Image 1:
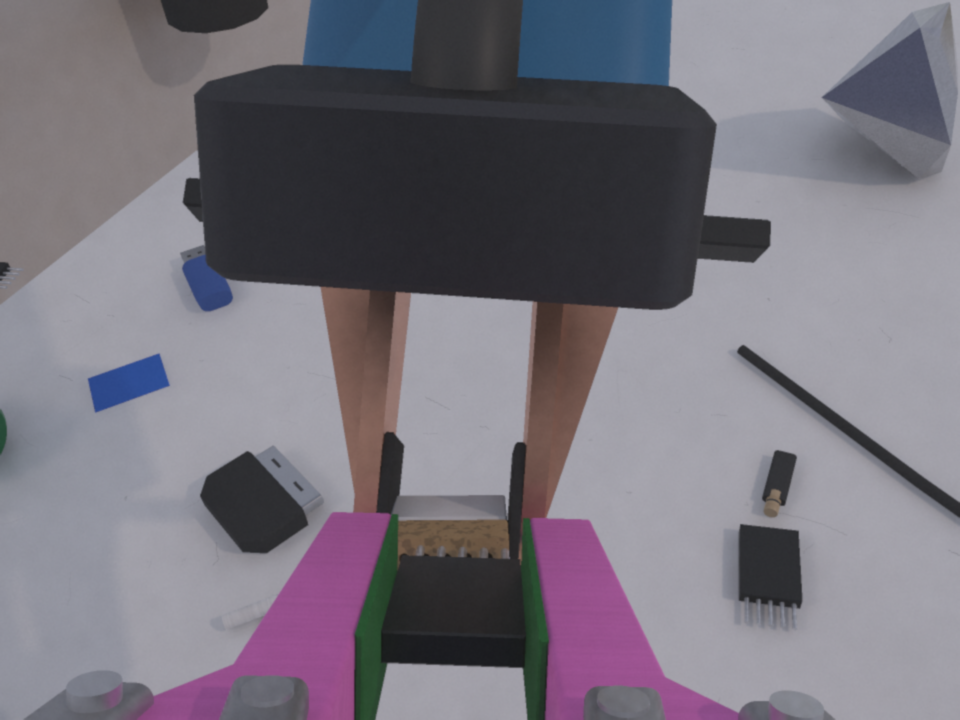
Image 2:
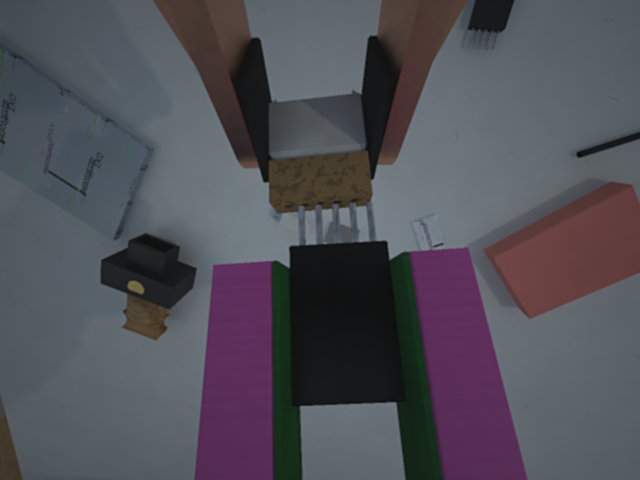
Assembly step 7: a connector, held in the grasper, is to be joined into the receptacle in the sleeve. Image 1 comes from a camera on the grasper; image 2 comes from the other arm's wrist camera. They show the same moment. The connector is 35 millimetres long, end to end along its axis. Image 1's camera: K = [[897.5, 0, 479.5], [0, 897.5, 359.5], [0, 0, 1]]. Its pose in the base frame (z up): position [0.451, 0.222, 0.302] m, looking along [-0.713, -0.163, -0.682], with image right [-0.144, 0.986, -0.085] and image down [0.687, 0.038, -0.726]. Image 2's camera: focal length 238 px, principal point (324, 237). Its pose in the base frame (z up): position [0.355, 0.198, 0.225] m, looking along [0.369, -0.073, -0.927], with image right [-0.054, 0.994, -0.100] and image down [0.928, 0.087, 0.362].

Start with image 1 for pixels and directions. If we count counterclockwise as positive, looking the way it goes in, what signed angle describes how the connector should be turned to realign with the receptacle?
2°
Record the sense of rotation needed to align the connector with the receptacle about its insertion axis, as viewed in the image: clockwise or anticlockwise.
anticlockwise
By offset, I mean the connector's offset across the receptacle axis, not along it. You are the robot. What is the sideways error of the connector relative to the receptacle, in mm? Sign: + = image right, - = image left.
+3 mm
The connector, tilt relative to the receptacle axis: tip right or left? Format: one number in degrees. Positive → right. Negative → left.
+1
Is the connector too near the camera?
Yes
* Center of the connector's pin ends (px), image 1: (462, 550)
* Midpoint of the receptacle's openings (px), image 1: (445, 558)
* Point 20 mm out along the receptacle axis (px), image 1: (440, 609)
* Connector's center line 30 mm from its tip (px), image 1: (454, 631)
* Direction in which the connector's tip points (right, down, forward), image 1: [0.02, -0.15, 0.99]
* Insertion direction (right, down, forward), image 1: [0.00, -0.15, 0.99]
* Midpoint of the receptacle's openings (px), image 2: (321, 203)
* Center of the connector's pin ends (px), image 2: (335, 205)
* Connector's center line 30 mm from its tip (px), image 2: (345, 364)
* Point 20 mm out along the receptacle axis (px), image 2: (327, 299)
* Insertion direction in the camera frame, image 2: [-0.06, -0.97, 0.24]
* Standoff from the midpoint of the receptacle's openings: 1 mm
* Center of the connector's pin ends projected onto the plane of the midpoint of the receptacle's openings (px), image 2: (334, 199)
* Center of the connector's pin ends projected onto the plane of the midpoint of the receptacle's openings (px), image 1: (462, 547)
